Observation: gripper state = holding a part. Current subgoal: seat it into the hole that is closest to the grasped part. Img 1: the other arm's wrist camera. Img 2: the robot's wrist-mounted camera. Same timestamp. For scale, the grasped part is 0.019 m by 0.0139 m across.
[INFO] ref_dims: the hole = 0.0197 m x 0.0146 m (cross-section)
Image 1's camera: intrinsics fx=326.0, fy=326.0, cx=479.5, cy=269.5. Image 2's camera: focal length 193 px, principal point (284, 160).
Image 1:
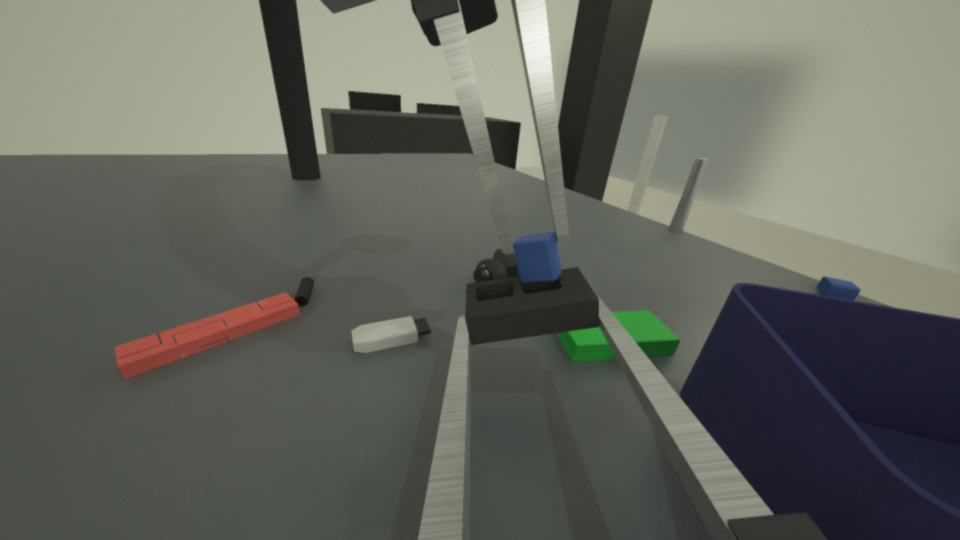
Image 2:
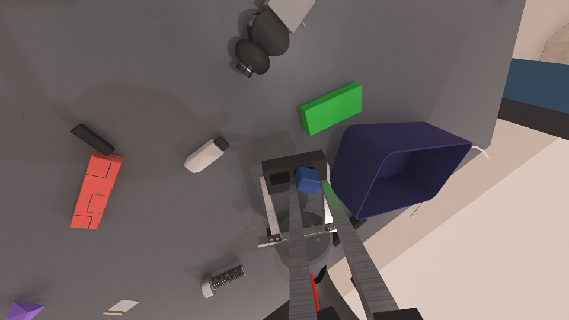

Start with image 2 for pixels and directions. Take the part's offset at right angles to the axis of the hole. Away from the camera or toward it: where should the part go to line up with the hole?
Away from it
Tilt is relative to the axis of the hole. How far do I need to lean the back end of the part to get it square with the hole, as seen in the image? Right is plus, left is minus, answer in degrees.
3°
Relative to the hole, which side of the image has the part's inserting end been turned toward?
Right
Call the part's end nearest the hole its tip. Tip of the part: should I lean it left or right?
Left.
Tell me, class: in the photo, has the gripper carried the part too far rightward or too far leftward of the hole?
It has carried it too far rightward.
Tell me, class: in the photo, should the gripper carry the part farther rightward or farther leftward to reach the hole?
It should carry it farther leftward.
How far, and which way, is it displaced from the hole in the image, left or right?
1 mm right
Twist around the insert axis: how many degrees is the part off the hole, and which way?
26°, clockwise
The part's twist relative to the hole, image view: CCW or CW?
CW
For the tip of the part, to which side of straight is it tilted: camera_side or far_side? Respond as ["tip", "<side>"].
["tip", "far_side"]
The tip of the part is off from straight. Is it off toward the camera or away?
away
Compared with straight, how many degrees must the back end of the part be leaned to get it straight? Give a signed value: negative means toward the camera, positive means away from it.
+11°
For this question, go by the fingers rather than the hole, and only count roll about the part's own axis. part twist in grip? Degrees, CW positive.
+26°
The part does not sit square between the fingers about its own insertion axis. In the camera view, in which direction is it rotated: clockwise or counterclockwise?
Clockwise
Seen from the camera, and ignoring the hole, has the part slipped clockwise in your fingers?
Yes
